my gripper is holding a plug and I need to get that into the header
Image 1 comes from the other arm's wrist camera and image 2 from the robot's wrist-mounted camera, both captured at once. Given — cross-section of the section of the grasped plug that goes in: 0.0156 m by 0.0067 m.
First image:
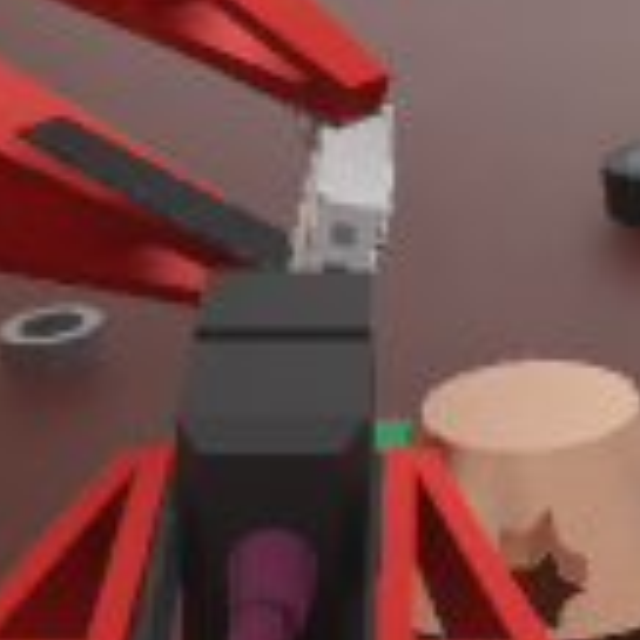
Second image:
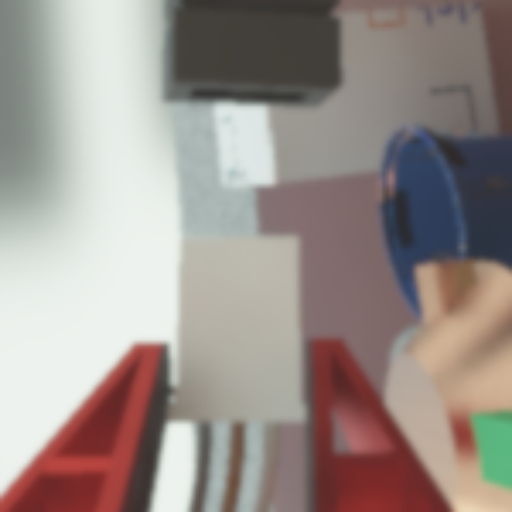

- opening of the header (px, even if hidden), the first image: (292, 388)
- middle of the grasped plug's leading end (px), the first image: (334, 275)
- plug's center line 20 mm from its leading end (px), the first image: (341, 181)
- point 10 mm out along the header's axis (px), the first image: (299, 327)
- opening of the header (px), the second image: (249, 95)
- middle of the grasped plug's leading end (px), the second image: (240, 238)
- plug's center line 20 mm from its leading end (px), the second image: (238, 399)
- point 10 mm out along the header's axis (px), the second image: (248, 169)
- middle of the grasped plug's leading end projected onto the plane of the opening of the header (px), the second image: (242, 99)
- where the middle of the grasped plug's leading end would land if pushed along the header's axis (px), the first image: (325, 382)
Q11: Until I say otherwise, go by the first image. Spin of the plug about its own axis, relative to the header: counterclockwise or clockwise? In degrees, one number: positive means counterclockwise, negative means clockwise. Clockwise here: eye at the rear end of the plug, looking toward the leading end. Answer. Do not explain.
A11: +13
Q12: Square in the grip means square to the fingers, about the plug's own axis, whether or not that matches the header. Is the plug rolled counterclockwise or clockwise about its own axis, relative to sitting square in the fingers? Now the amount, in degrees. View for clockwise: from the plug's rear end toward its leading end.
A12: 0 degrees
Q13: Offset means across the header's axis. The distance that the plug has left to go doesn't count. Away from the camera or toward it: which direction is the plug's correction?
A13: Away from the camera.
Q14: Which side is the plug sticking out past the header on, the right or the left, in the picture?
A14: right
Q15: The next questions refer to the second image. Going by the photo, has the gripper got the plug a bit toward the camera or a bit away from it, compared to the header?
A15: A bit away from the camera, 2.6 mm.
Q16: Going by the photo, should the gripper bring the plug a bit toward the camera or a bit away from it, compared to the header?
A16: A bit toward the camera, 2.6 mm.
